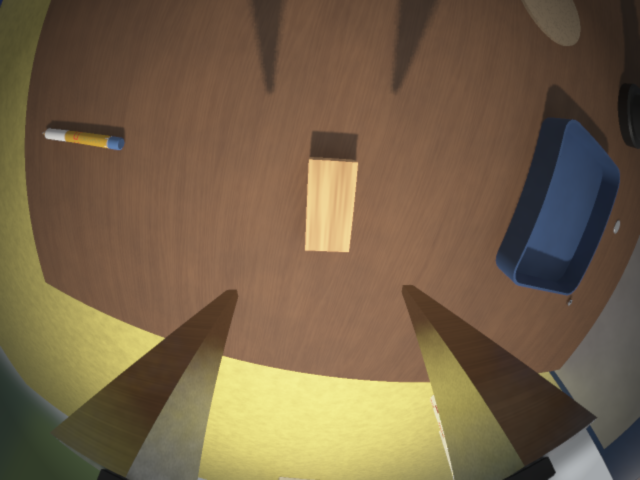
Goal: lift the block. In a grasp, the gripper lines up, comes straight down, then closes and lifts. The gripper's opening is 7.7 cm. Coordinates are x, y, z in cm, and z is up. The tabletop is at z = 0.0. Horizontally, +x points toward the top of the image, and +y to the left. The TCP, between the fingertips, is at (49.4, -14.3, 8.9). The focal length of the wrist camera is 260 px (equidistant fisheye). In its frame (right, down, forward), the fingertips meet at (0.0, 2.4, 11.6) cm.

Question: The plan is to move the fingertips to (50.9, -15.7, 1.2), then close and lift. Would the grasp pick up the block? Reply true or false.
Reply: true

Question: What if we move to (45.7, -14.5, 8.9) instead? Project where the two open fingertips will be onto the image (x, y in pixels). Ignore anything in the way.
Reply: (253, 347) and (393, 343)

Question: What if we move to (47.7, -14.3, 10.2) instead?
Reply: (237, 339) and (403, 334)
